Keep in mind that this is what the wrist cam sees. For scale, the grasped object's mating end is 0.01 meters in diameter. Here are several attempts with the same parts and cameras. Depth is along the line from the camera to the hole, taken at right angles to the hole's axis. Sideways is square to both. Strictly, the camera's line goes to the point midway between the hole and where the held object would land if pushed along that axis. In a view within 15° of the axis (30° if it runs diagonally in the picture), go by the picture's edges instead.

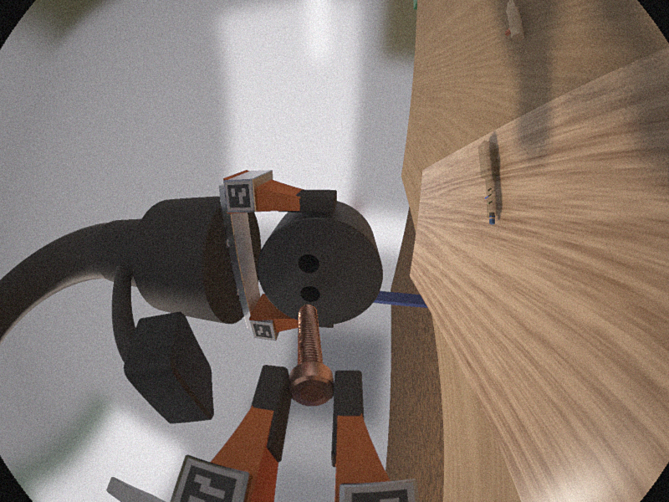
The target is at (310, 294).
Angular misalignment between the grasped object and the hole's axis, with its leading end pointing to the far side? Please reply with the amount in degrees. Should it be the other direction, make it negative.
+14.1
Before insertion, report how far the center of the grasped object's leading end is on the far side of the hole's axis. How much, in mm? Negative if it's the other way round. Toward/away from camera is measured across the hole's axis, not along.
+3.9
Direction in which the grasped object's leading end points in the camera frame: [-0.13, -0.24, 0.96]

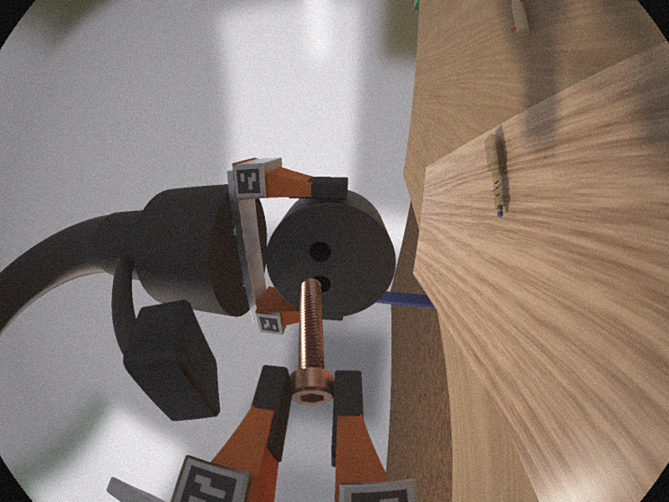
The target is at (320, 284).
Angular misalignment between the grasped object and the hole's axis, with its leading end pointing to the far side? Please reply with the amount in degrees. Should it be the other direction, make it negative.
-5.2
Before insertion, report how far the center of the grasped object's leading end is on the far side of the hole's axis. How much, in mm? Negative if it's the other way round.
-4.9
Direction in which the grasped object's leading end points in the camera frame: [-0.08, -0.54, 0.83]

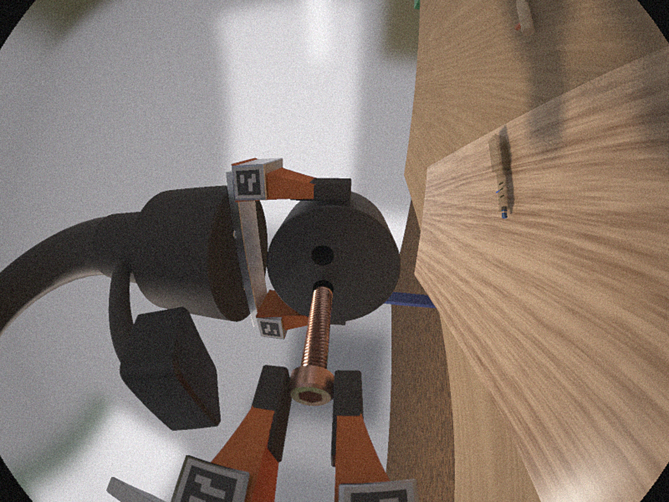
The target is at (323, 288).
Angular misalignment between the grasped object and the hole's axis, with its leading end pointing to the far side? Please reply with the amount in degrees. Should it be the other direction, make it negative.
-0.1
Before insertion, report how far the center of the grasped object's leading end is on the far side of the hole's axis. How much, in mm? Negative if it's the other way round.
0.0
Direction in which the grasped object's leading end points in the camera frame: [0.03, -0.45, 0.89]

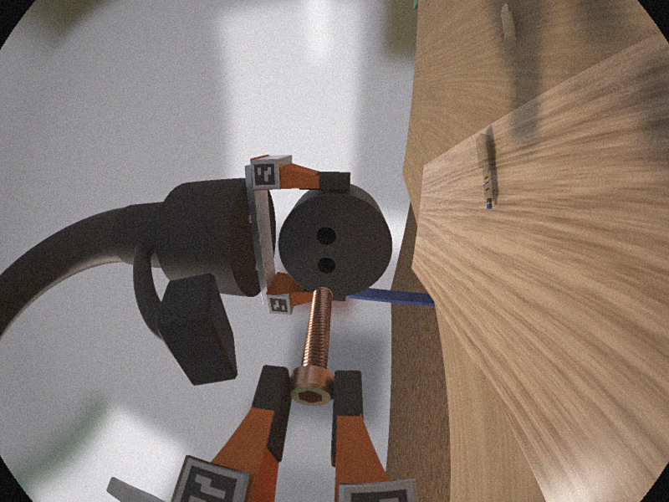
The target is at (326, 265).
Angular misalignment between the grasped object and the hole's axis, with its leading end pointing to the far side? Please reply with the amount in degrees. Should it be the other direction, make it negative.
0.0
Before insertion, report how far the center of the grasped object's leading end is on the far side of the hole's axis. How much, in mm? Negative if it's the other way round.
0.0
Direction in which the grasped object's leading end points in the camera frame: [0.03, -0.45, 0.89]

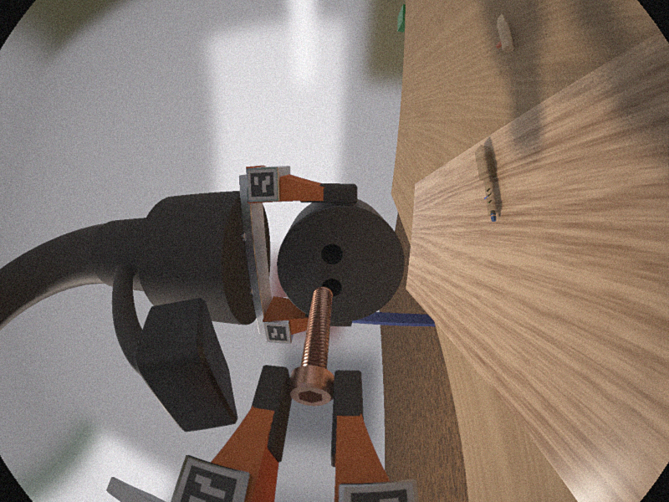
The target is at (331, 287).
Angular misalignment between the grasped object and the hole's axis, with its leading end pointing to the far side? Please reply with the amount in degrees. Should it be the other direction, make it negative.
-5.6
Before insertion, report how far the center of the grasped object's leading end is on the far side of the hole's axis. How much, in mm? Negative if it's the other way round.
-1.3
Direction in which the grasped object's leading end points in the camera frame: [0.03, -0.45, 0.89]

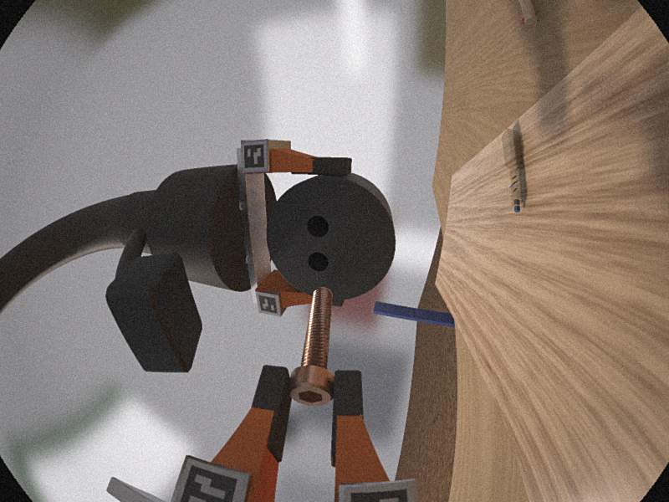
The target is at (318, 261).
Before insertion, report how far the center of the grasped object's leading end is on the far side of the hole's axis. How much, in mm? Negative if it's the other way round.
+9.4
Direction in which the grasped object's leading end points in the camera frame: [0.03, -0.45, 0.89]

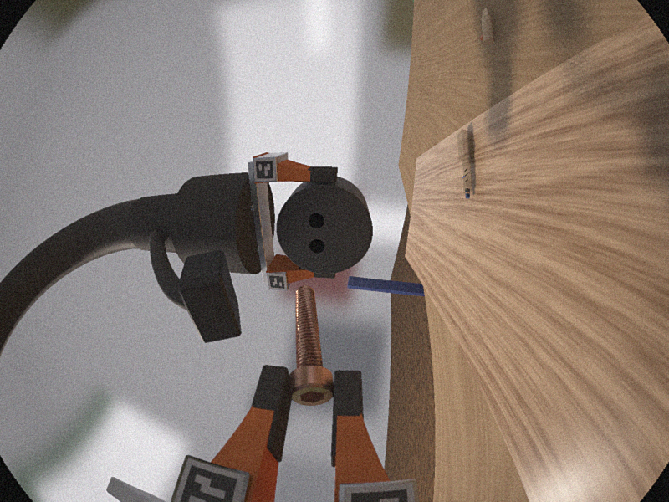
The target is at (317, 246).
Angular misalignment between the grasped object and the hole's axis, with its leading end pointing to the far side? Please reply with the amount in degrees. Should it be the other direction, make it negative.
+3.1
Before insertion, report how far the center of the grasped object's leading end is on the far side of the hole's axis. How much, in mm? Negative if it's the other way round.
-3.7
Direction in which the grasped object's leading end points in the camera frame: [-0.14, -0.46, 0.88]

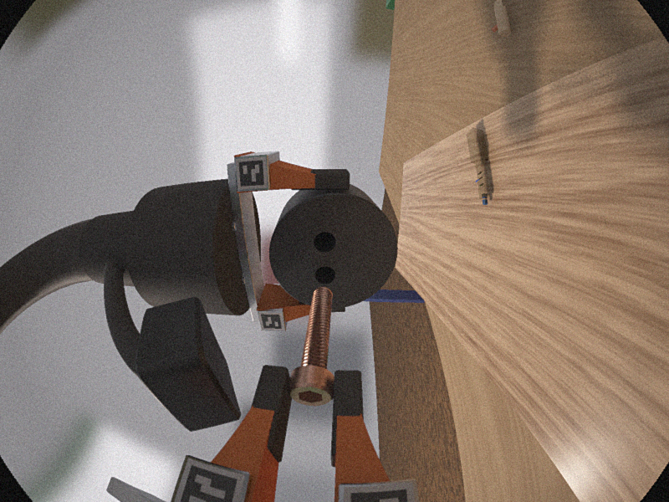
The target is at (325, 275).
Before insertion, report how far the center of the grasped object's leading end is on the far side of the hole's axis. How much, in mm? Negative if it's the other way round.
+3.9
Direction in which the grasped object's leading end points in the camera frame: [0.03, -0.45, 0.89]
